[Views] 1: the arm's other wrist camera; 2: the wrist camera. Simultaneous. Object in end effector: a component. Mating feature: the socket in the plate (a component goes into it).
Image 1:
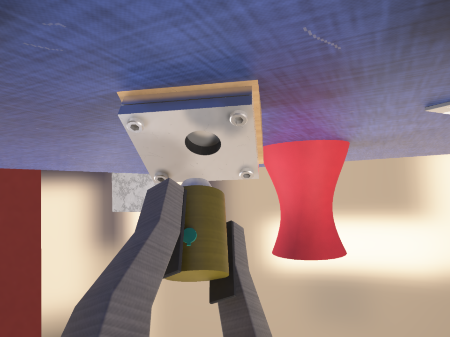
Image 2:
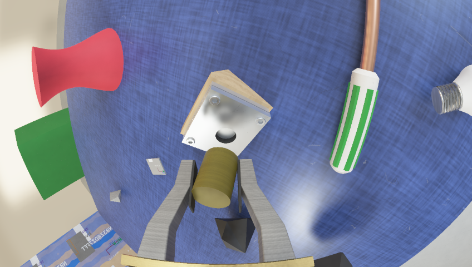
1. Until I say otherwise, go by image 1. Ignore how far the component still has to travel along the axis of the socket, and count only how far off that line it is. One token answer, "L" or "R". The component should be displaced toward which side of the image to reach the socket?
R
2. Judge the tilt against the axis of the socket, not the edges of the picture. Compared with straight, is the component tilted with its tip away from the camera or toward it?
It's tilted with its tip toward the camera.
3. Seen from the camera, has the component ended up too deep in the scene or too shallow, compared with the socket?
Too deep
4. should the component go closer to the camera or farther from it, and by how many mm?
closer to the camera, 2.8 mm
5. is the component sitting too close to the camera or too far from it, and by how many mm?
too far from the camera, 2.8 mm
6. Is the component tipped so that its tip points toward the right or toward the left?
Its tip points toward the left.
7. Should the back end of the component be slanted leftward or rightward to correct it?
It should be slanted leftward.
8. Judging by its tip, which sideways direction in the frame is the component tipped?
Left
